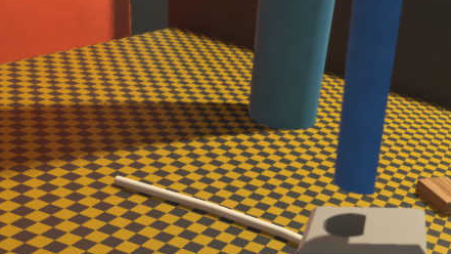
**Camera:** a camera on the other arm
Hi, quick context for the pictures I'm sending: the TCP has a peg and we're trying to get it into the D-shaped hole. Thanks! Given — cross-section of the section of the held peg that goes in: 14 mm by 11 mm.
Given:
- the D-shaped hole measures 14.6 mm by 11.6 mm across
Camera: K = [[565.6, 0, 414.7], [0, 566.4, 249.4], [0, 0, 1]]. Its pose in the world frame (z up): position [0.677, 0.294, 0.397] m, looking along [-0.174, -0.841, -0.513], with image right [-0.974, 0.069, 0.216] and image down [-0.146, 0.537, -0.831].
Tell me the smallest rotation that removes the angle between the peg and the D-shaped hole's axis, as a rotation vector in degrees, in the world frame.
[2, 8, 0]

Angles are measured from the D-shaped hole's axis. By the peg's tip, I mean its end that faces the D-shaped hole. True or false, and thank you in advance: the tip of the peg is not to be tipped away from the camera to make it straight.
True

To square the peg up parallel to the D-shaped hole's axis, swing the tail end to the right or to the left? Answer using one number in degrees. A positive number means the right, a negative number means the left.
-8.2

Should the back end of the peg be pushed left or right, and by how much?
Left, 8.2°

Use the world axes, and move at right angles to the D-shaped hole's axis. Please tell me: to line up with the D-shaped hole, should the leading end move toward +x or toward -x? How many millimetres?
+x, 3 mm

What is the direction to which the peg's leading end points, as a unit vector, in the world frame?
[-0.05, 0.03, -1.00]

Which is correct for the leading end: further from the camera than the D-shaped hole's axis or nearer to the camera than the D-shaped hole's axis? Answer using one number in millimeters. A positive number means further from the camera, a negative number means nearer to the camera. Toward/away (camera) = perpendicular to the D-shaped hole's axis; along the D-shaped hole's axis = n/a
-1

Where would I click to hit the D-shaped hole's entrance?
[349, 224]

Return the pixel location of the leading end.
[360, 183]

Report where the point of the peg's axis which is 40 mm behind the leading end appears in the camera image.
[381, 24]

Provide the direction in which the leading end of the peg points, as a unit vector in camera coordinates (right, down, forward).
[-0.17, 0.85, 0.50]

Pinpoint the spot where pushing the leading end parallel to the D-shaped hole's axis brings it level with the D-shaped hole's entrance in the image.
[361, 225]

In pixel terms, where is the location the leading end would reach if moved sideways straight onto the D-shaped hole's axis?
[347, 182]

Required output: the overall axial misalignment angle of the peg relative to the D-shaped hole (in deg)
8.5 degrees
